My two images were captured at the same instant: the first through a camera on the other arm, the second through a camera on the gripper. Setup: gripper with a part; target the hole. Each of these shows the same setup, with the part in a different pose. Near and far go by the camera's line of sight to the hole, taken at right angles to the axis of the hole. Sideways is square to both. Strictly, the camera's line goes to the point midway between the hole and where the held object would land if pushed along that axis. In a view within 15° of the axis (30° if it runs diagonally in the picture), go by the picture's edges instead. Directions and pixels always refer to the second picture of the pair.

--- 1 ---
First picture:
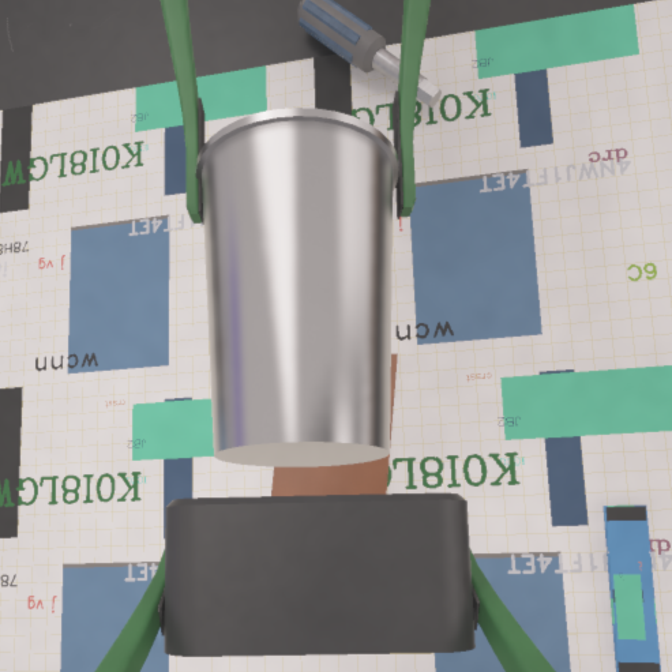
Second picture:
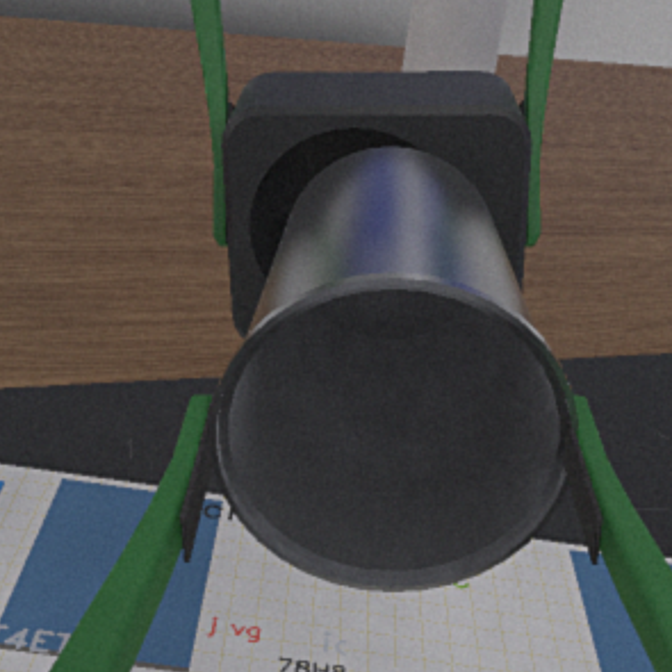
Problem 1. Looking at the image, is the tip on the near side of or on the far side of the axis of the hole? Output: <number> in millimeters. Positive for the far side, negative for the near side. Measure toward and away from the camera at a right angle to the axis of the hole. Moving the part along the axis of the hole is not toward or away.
-0.8
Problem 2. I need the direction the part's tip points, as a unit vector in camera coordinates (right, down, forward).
[0.03, -0.43, 0.90]

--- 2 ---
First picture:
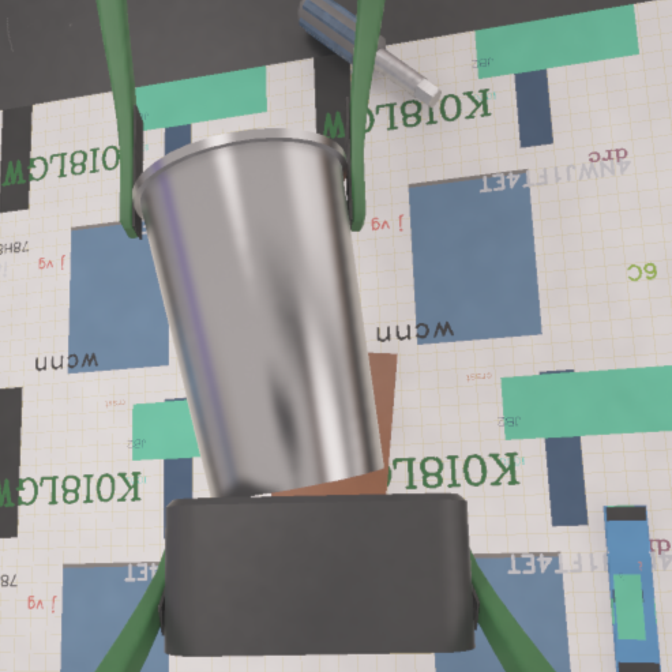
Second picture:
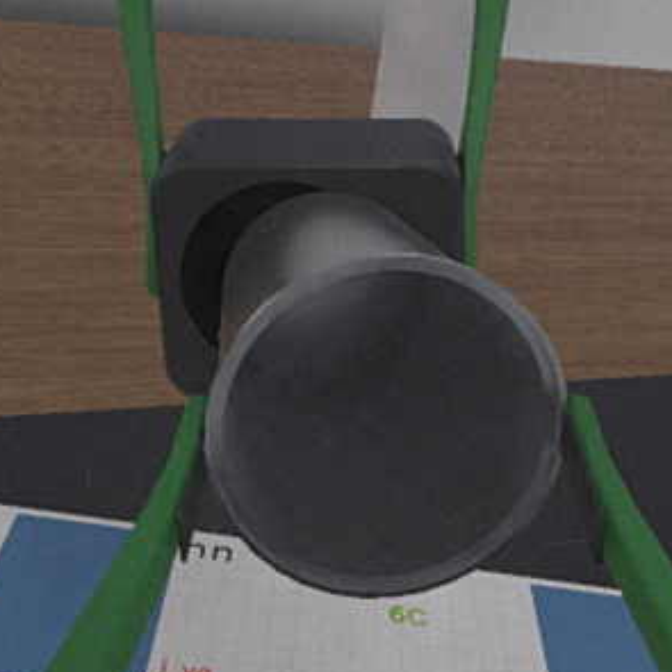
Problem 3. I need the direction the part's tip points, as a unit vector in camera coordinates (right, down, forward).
[-0.14, -0.28, 0.95]

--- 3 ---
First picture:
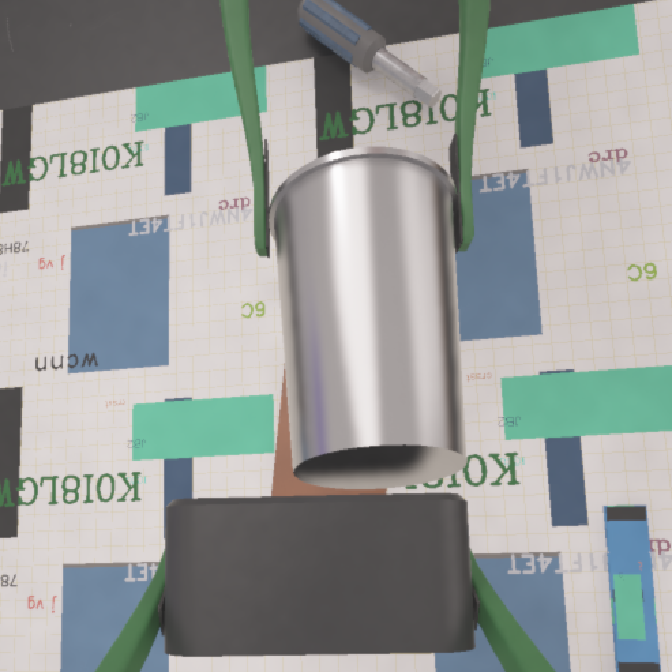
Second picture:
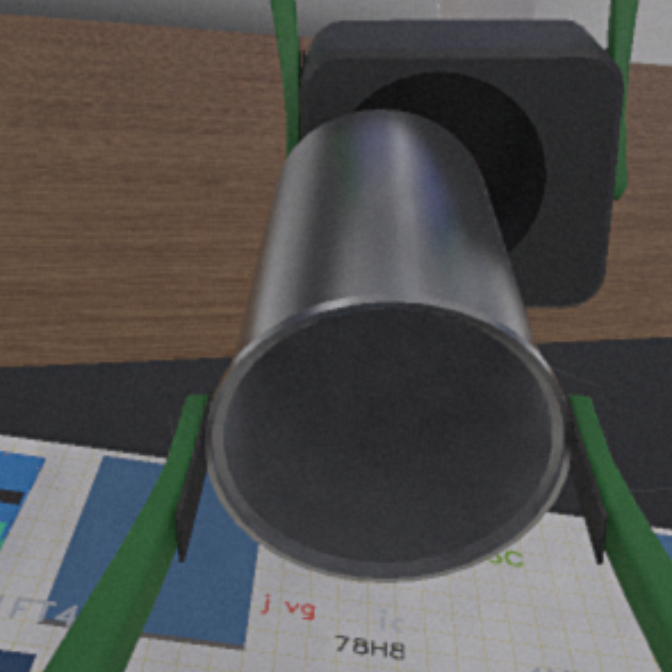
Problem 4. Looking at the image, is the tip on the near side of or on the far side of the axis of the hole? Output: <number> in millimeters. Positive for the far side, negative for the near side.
2.0
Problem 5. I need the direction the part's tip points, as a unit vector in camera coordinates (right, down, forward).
[0.01, -0.55, 0.84]

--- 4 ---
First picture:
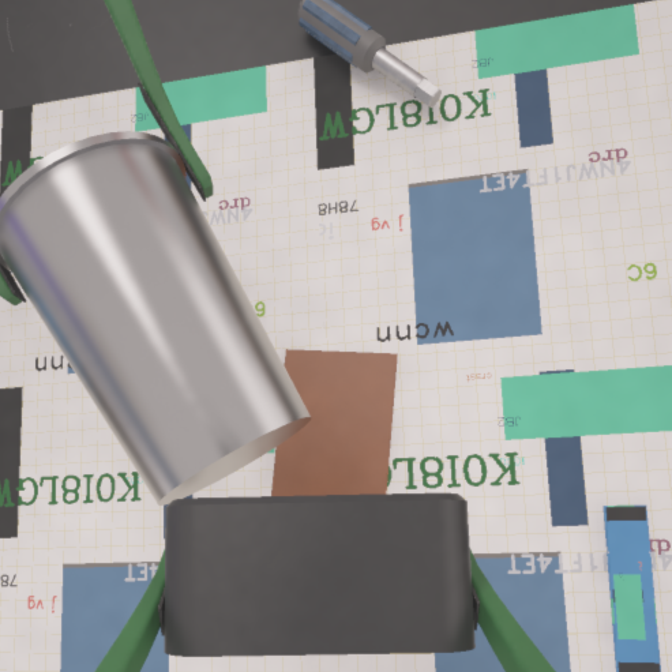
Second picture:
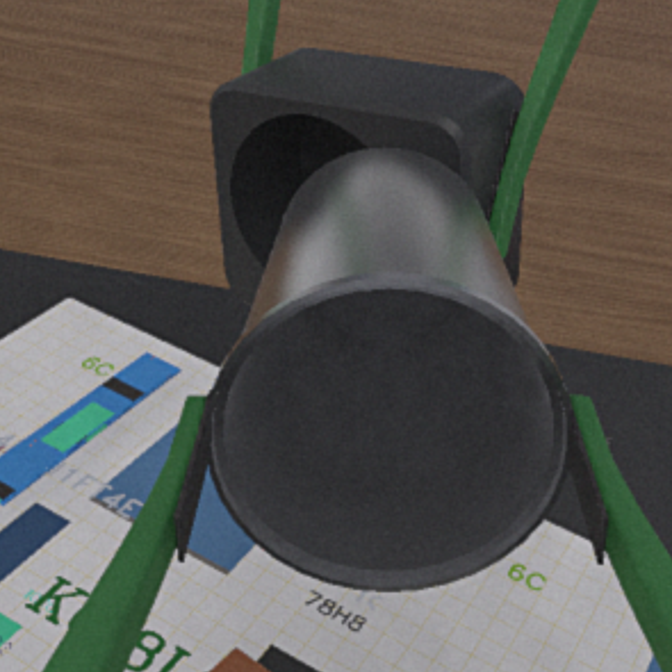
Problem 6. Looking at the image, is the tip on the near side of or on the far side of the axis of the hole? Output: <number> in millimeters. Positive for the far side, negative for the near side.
-18.3
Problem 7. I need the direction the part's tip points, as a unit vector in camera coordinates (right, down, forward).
[0.02, -0.43, 0.90]

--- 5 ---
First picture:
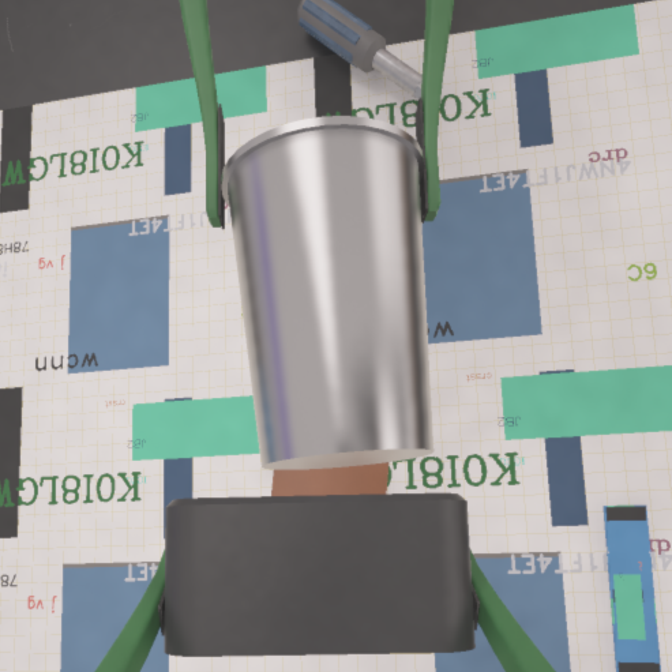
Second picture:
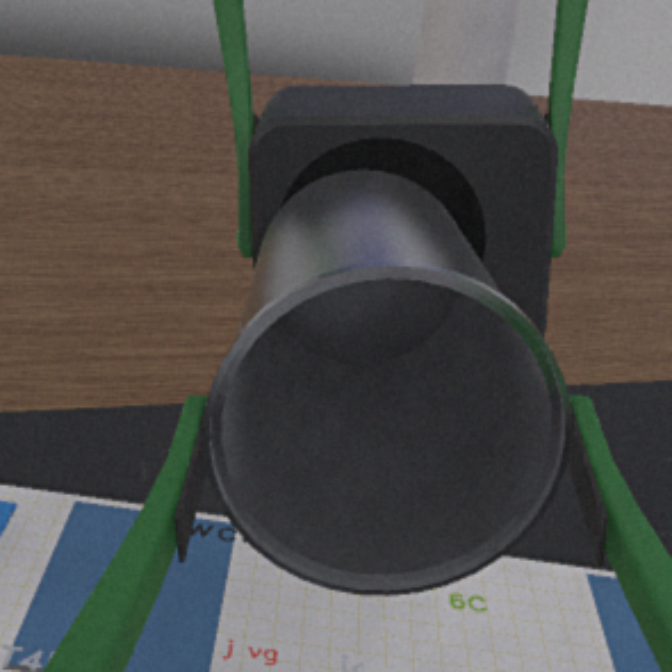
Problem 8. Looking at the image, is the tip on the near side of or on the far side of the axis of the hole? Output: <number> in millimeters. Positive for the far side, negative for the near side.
2.9
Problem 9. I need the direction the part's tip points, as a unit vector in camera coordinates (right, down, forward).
[-0.04, -0.35, 0.93]

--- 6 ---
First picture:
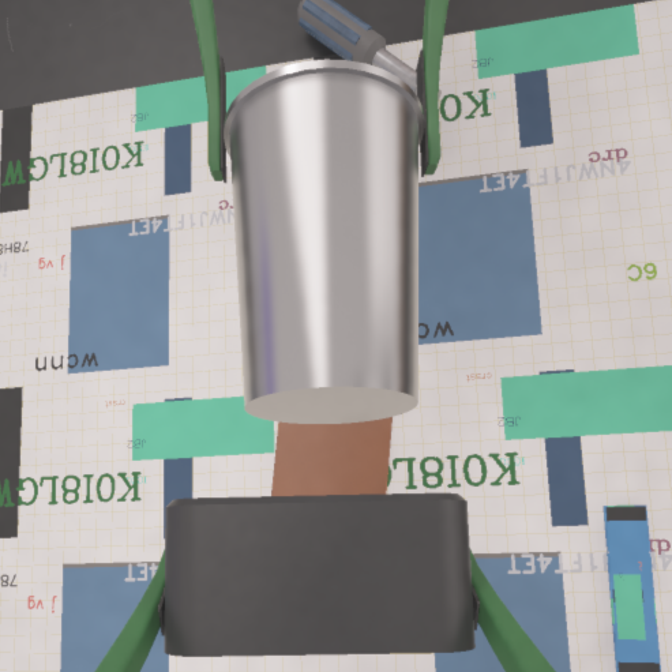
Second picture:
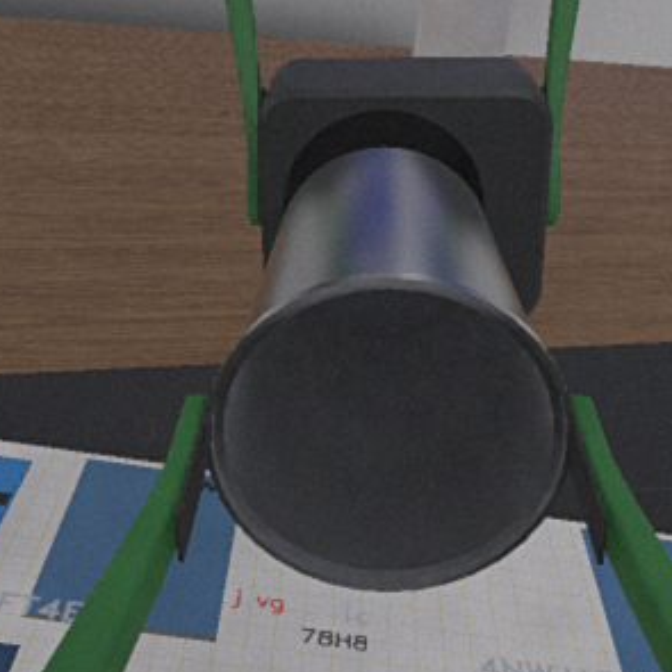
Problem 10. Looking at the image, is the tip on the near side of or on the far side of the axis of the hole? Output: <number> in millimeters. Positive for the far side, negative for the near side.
0.0
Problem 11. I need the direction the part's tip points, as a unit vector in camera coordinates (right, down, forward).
[0.02, -0.43, 0.90]
